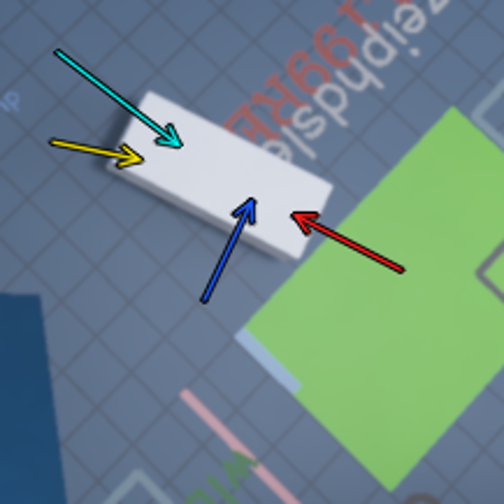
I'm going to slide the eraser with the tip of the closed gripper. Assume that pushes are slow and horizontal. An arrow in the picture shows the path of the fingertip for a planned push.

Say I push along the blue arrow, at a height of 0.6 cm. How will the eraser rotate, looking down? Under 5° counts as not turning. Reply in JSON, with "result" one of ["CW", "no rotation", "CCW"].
{"result": "CCW"}

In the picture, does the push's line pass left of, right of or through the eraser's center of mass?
Right of it

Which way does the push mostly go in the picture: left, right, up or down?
up

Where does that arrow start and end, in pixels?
From (204, 300) to (251, 201)
